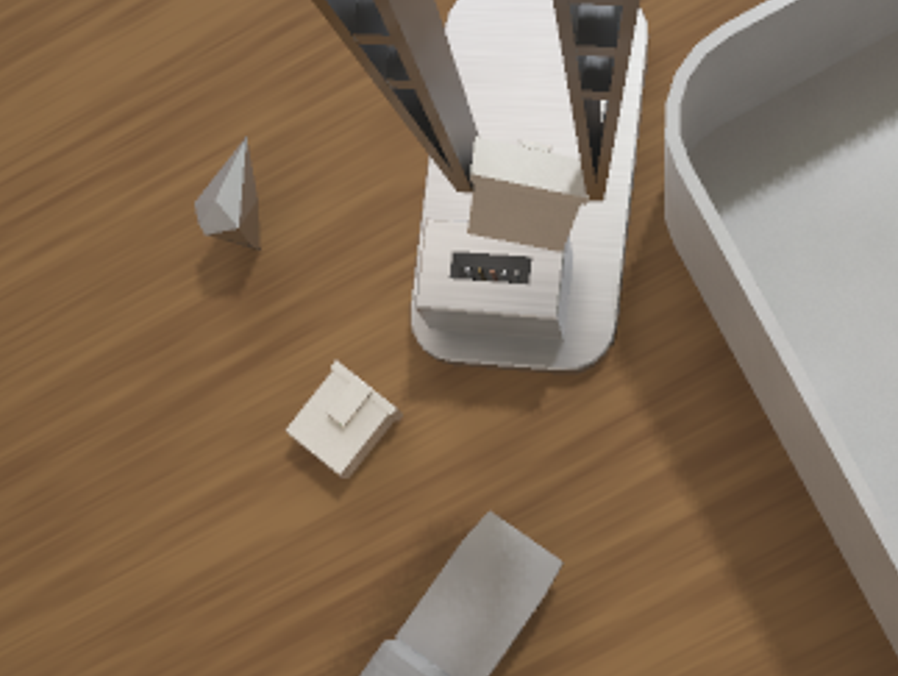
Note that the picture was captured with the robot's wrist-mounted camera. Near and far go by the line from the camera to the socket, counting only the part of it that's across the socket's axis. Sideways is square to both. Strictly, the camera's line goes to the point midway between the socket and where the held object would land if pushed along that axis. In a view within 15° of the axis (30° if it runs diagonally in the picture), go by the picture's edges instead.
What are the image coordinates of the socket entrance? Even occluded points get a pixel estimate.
(490, 267)
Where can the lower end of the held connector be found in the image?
(516, 229)
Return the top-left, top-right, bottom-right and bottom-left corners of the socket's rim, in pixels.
(452, 251), (532, 256), (529, 284), (449, 278)
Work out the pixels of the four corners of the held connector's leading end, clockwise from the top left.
(470, 204), (565, 224), (561, 253), (466, 234)
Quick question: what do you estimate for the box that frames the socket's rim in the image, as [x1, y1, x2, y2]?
[449, 251, 532, 284]
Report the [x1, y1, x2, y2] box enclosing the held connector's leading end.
[466, 204, 565, 253]
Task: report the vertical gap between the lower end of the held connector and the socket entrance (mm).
31.8 mm
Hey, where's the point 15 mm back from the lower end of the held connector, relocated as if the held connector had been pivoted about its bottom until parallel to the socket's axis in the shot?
(500, 181)
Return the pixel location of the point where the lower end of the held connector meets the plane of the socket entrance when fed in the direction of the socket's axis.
(541, 303)
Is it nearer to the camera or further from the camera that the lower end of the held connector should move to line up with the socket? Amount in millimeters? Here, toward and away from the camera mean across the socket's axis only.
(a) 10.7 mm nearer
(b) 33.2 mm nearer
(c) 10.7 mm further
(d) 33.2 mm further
c
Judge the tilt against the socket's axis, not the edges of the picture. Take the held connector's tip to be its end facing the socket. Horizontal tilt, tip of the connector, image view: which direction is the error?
Left
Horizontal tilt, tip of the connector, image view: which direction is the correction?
Right
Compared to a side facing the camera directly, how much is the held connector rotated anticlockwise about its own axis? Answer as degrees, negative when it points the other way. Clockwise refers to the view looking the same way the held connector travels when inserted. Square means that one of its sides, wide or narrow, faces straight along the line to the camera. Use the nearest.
7.5
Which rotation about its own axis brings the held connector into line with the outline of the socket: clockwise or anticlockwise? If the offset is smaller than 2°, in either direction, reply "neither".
neither
